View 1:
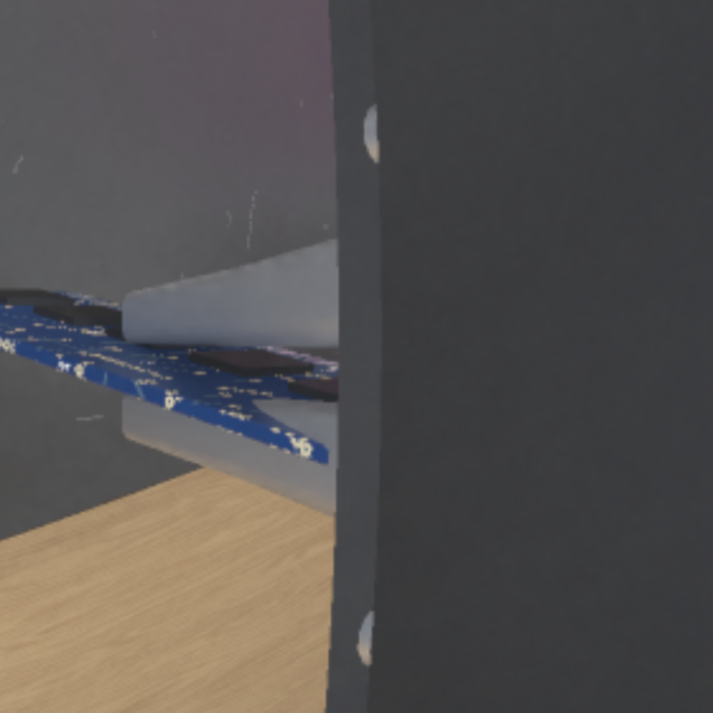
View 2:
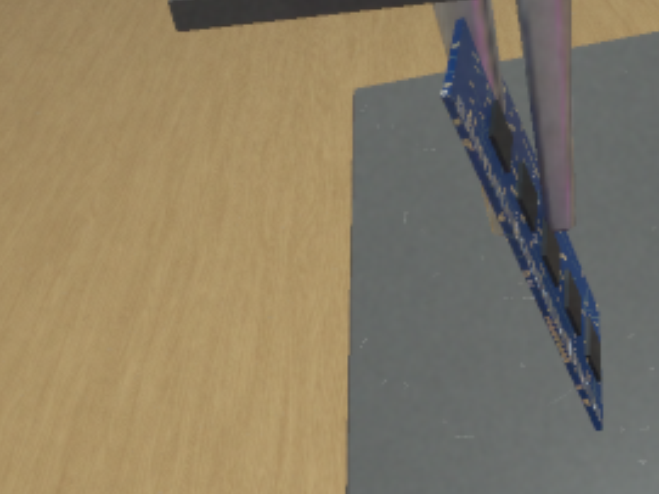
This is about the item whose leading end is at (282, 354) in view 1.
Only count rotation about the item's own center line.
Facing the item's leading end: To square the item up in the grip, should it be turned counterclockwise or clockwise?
clockwise
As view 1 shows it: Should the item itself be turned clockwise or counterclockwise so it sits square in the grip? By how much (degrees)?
counterclockwise, 11 deg
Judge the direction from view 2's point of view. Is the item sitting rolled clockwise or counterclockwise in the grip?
counterclockwise
